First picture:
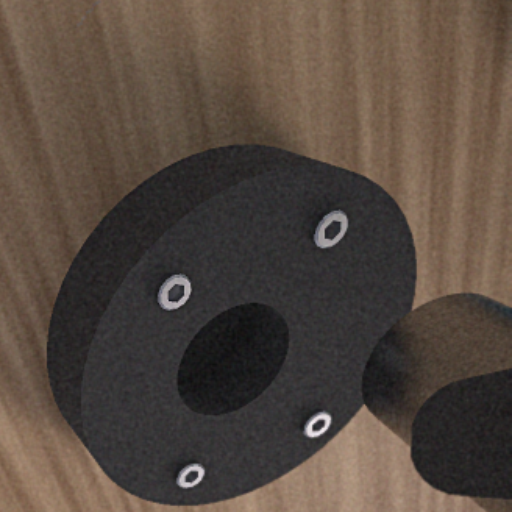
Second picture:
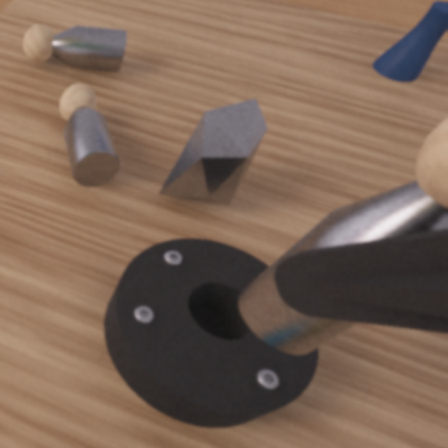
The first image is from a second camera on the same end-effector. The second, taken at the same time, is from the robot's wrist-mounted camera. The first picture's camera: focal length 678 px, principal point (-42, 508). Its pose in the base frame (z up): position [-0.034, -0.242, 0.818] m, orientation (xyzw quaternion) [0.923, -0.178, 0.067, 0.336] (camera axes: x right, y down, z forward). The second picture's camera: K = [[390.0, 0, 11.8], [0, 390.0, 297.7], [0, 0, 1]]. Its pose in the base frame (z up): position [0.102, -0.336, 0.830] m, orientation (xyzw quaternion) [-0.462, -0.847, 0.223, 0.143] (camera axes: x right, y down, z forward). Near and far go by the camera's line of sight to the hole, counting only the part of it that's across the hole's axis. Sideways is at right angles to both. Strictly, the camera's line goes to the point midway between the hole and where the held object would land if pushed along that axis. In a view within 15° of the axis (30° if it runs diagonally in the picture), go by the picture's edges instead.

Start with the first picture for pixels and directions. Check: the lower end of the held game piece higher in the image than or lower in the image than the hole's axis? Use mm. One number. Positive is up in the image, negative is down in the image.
14.6

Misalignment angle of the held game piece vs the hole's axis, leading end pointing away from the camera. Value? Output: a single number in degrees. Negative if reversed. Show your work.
Leading end at (432, 361)
10 mm back along its center line: (483, 395)
If it were straight, that would be at (495, 397)
The difference has a component of 8.6 px towards the camera
At about 4.77 px/mm, that's 8.6 / 4.77 = 1.8 mm
Its tail end leans asin(1.8 / 10) = 10° that way, so its leading end points away from the camera
=> 10

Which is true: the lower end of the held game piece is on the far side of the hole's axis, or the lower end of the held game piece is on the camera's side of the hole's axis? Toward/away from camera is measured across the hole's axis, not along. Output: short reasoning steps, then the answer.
The first picture: leading end at (432, 361), hole at (233, 362)
The second picture: leading end at (275, 319), hole at (221, 310)
Let g be the gap along the axis, d the offset away from the first picture's camera, and s the offset downward in the first picture
s ≈ -14.6 mm
In the first picture it looks 19.5 mm out along the axis: 0.69 g + 0.72 d + 0.06 s = 19.5
In the second picture it looks 5.8 mm out along the axis: 0.66 g - 0.65 d + 0.38 s = 5.8
Solving: g = 23.2 mm, d = 6.1 mm
=> far side
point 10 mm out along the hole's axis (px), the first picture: (269, 390)
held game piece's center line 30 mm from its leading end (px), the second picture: (404, 225)
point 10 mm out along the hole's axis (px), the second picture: (239, 292)
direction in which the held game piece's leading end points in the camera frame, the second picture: [-0.20, 0.58, 0.79]
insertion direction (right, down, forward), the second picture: [-0.04, 0.51, 0.86]
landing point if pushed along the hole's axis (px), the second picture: (224, 357)
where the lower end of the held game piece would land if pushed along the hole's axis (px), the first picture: (318, 299)
